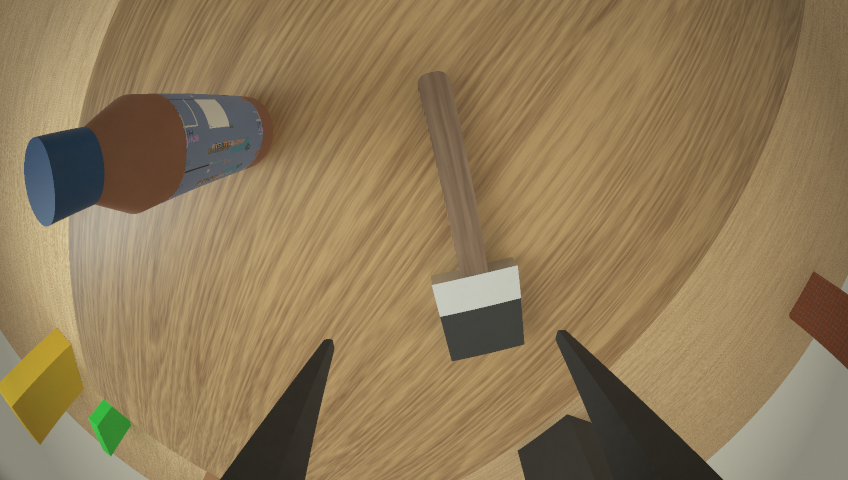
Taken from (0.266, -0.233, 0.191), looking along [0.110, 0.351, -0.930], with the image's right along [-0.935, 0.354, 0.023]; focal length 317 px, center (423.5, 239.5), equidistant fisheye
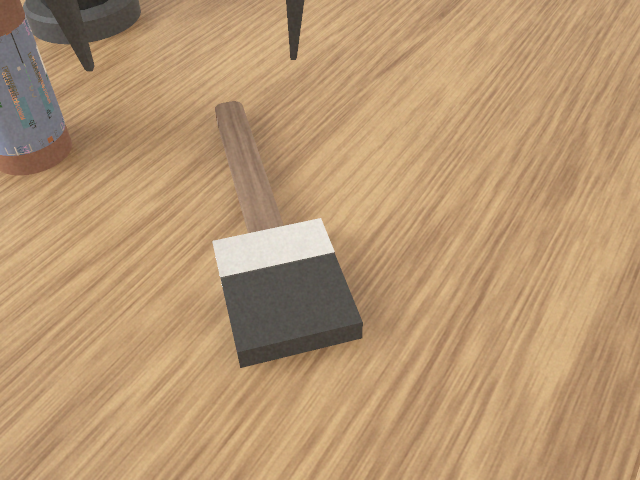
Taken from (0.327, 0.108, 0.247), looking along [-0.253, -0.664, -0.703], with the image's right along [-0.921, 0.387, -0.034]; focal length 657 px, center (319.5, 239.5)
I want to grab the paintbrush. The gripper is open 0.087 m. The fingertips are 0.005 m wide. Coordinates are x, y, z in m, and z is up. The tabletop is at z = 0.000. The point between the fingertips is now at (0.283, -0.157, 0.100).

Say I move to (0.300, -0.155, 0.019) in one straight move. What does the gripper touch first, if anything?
Nothing

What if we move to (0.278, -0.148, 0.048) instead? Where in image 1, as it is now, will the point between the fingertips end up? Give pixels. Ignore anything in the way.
(454, 288)
